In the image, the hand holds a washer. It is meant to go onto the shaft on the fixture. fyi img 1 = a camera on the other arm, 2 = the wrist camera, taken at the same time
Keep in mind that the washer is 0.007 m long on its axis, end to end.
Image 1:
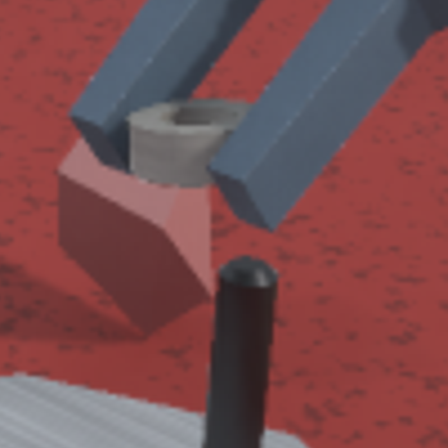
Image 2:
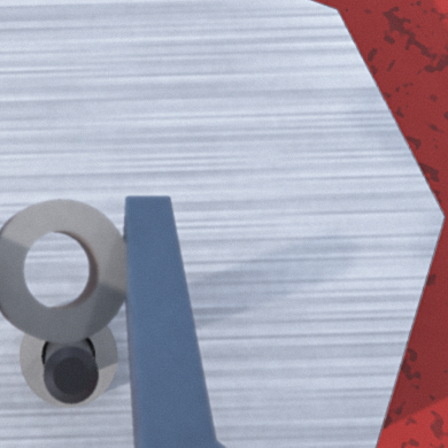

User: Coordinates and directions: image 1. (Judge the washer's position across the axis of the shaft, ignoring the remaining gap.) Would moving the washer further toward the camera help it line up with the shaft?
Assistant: No
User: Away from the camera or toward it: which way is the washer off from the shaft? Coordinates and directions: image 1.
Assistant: toward
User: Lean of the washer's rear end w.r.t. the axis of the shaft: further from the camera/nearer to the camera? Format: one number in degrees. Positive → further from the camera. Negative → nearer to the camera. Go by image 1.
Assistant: 6.0
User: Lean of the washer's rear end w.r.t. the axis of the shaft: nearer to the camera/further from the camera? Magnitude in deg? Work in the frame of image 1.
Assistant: 6.0° further
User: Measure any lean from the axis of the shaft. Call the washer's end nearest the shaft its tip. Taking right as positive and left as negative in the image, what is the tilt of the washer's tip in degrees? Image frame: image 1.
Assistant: 7.1°
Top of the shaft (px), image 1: (249, 264)
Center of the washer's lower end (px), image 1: (200, 169)
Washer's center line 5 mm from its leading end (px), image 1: (198, 130)
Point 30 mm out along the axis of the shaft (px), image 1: (269, 51)
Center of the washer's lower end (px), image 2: (53, 269)
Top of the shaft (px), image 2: (71, 375)
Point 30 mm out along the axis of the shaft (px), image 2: (74, 401)
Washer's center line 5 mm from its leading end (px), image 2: (59, 269)
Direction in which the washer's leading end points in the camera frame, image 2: [-0.16, 0.21, 0.96]
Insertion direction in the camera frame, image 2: [0.00, 0.21, 0.98]
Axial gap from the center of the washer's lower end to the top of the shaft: 18.1 mm
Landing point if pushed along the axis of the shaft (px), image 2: (53, 269)
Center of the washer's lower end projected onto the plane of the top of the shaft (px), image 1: (189, 299)
